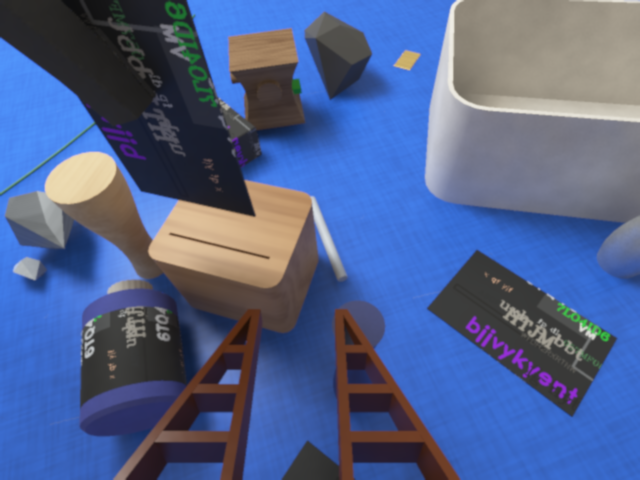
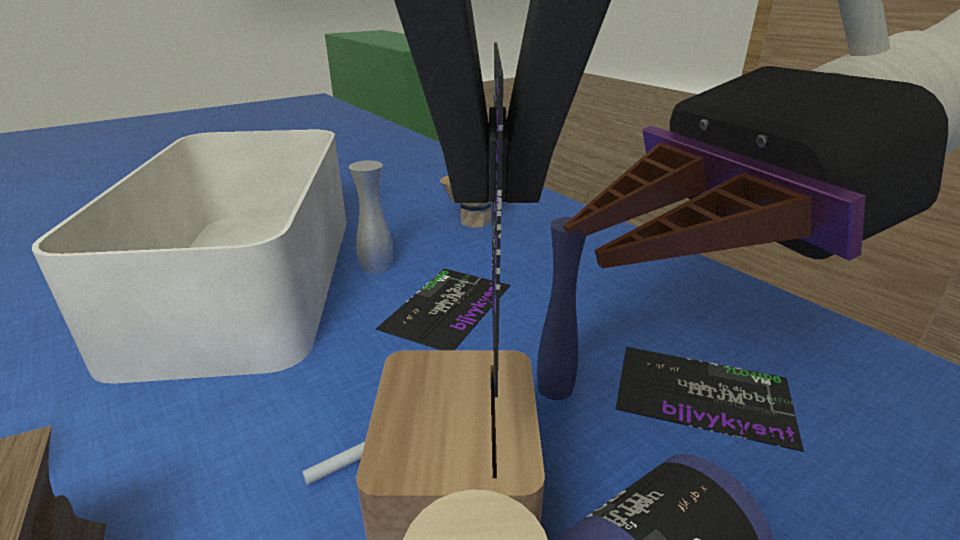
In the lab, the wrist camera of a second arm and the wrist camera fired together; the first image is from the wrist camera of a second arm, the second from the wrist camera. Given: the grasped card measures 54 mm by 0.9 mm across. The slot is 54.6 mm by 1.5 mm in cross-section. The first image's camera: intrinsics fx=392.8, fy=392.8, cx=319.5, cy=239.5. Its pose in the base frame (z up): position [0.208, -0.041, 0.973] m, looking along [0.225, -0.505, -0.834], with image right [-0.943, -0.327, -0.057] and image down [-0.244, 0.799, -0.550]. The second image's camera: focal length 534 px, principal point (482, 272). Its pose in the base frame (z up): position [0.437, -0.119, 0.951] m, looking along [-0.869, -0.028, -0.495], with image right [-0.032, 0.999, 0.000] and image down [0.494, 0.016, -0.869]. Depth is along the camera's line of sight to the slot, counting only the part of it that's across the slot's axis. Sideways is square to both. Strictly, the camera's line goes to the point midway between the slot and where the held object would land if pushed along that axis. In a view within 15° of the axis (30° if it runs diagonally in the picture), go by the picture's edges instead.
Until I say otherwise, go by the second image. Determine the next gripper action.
It's lined up and straight, so slide it straight in.
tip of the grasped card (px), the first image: (196, 203)
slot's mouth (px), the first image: (218, 245)
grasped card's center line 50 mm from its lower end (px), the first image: (146, 103)
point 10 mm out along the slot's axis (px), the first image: (212, 234)
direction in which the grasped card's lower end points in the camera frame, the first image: [0.06, 0.55, 0.83]
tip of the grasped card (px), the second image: (494, 339)
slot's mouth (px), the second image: (493, 414)
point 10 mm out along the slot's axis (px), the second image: (493, 393)
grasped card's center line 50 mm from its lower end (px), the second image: (496, 194)
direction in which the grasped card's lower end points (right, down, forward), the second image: [0.00, 0.87, 0.49]
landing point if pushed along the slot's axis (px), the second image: (493, 414)
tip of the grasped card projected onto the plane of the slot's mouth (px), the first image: (218, 245)

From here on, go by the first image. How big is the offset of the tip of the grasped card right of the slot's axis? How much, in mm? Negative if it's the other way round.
0

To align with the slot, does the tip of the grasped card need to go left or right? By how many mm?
0 mm
